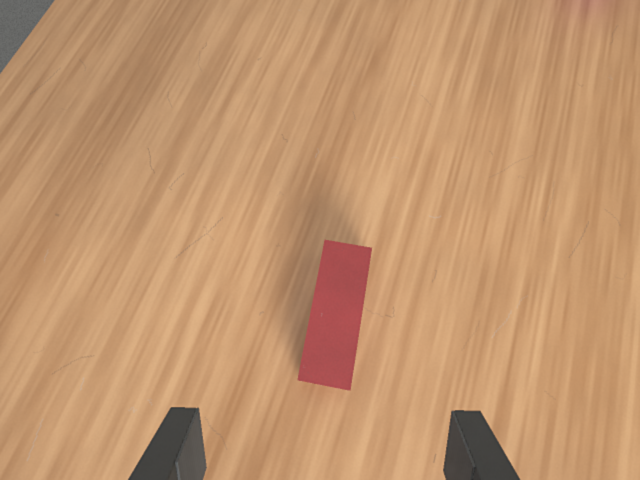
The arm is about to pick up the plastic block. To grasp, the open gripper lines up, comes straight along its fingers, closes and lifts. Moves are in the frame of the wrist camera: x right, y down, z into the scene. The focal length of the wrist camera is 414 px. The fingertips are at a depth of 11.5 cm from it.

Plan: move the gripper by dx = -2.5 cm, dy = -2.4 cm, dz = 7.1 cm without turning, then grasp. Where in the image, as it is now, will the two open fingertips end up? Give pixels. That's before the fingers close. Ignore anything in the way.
(192, 309) and (343, 310)

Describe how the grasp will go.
A finger hits the plastic block on the way in.

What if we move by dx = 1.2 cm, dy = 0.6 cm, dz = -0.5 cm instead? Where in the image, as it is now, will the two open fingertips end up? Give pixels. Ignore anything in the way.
(242, 469) and (496, 472)
